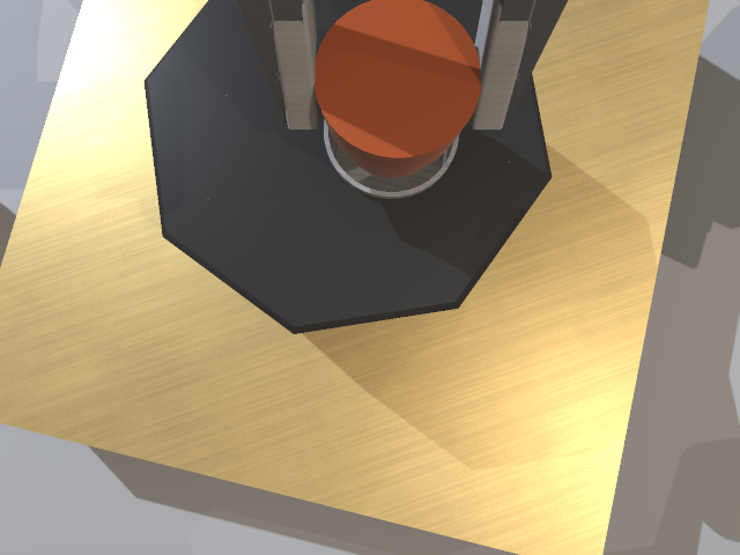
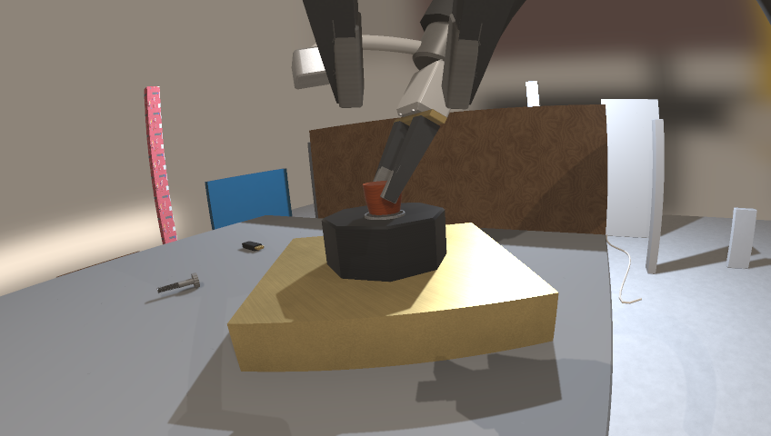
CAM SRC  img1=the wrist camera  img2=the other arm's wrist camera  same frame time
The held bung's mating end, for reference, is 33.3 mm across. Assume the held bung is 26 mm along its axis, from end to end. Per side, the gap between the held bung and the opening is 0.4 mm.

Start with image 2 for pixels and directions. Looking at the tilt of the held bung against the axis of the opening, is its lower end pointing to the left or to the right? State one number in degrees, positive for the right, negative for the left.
0.0
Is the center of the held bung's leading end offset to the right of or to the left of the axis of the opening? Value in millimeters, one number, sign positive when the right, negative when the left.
0.2
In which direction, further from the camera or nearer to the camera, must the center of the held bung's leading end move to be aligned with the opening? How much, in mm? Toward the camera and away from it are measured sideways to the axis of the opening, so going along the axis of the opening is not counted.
nearer, 0.1 mm
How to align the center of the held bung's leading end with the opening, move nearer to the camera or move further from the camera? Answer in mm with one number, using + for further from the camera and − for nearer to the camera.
-0.1
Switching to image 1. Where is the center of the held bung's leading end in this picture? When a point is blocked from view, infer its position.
(391, 127)
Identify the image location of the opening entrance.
(391, 129)
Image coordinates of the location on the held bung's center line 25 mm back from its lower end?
(397, 79)
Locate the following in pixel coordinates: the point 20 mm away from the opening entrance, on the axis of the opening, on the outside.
(395, 94)
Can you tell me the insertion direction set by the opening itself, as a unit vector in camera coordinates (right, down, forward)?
[0.00, 0.08, 1.00]
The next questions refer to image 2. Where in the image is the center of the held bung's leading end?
(384, 211)
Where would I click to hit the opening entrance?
(384, 213)
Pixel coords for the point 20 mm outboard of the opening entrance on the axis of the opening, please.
(382, 191)
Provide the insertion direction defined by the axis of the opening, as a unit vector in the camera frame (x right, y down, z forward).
[0.08, 0.98, 0.20]
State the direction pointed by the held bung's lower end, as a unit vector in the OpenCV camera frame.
[0.08, 0.98, 0.20]
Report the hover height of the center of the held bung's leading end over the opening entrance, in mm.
1.3 mm
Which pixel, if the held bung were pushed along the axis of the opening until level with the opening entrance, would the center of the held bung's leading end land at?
(384, 213)
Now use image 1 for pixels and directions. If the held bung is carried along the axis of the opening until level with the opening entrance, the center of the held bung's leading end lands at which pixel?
(391, 129)
